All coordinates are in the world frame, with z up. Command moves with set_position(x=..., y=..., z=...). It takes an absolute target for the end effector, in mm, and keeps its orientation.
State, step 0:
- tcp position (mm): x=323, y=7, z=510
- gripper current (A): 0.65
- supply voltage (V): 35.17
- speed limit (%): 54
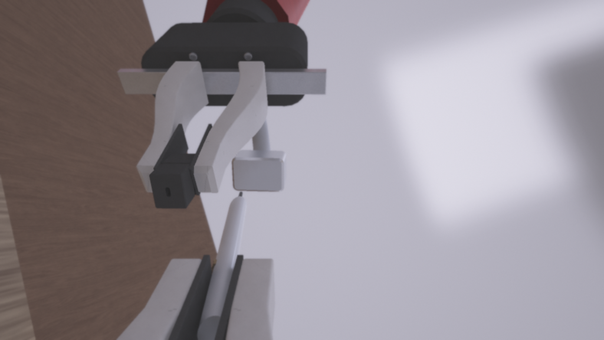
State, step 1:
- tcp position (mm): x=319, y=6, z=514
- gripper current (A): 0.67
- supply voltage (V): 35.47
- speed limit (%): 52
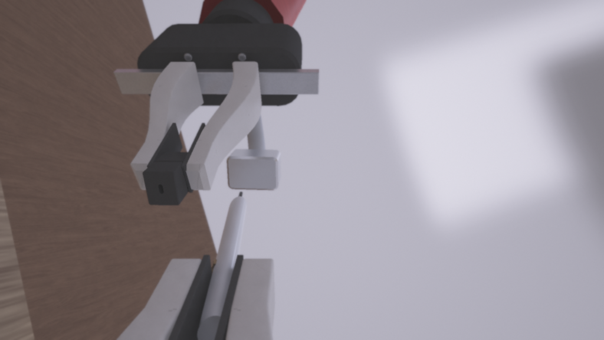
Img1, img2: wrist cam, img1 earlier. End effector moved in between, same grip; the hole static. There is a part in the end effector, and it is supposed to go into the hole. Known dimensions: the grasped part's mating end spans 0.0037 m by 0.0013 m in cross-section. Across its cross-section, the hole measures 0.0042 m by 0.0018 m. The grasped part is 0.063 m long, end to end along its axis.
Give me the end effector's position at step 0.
x=323, y=7, z=510
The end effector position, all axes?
x=319, y=6, z=514
